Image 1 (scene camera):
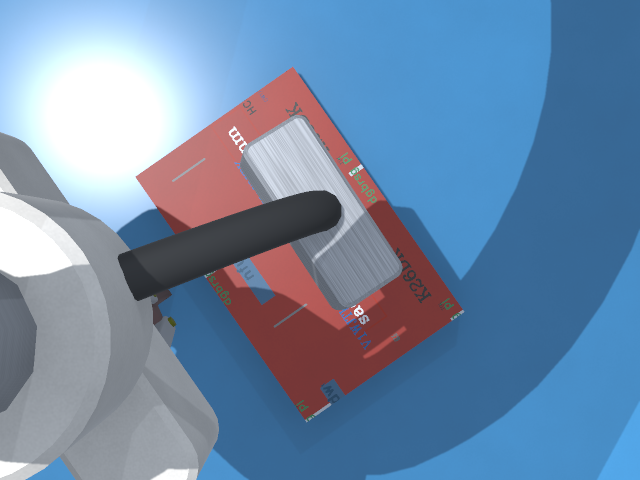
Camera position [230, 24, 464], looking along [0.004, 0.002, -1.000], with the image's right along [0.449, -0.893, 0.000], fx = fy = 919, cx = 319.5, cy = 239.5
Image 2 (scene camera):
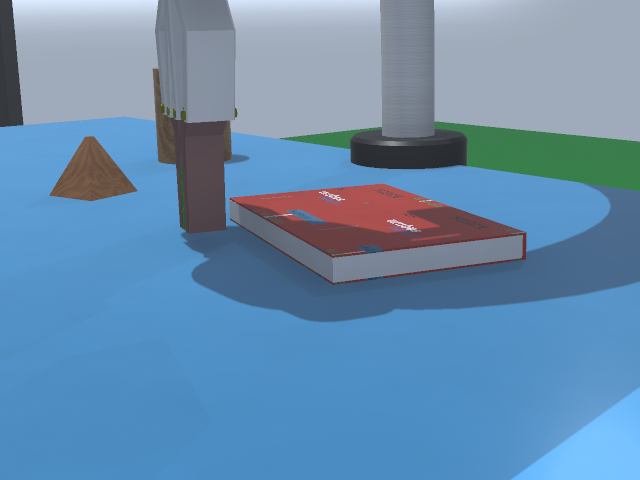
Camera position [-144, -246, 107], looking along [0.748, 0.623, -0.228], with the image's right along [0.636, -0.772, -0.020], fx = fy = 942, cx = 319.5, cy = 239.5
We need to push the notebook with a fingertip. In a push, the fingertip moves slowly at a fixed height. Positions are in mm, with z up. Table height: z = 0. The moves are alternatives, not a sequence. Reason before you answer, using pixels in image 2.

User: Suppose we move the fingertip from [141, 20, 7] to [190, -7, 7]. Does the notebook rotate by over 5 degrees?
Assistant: Center of mass: [362, 225]
Path: [270, 261] to [386, 248]
Looking along the push, its line passes 52 mm right of the center of mass.
Pushing on the right turns it counterclockwise.
Answer: Yes

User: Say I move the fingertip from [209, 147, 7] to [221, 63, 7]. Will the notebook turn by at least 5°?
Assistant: Center of mass: [362, 225]
Path: [183, 204] to [311, 218]
The line of the push goes through the center of mass.
The fingertip meets that side 53° from head-on, so it slides along it, and the force ends up left of the center of mass.
That turns it clockwise.
Answer: Yes.

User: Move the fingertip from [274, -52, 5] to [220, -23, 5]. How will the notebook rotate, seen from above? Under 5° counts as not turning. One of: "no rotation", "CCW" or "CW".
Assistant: Center of mass: [362, 225]
Path: [563, 230] to [453, 244]
Looking along the push, its line passes 52 mm left of the center of mass.
Pushing on the left turns it clockwise.
Answer: CW

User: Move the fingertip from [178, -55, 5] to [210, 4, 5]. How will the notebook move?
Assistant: Center of mass: [362, 225]
Path: [466, 273] to [391, 240]
The line of the push goes through the center of mass.
That leaves almost no lever to turn it.
Answer: It slides along with almost no turn.

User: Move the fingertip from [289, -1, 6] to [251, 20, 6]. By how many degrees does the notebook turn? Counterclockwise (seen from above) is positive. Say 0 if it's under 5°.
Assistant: Center of mass: [362, 225]
Path: [485, 213] to [413, 221]
The line of the push goes through the center of mass.
That leaves almost no lever to turn it.
Answer: 0

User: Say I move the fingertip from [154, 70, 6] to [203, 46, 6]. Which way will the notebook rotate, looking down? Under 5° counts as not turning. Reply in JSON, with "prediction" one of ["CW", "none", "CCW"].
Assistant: Center of mass: [362, 225]
Path: [207, 242] to [315, 230]
Looking along the push, its line passes 1 mm left of the center of mass.
That leaves almost no lever to turn it.
Answer: {"prediction": "none"}
